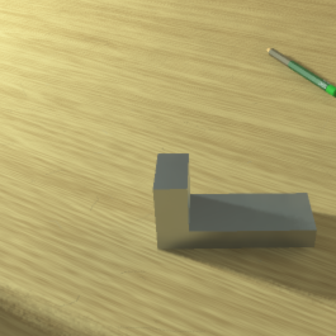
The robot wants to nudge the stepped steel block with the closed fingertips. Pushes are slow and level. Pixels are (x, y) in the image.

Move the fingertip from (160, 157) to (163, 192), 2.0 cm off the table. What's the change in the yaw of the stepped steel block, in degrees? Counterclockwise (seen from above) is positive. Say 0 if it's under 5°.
29
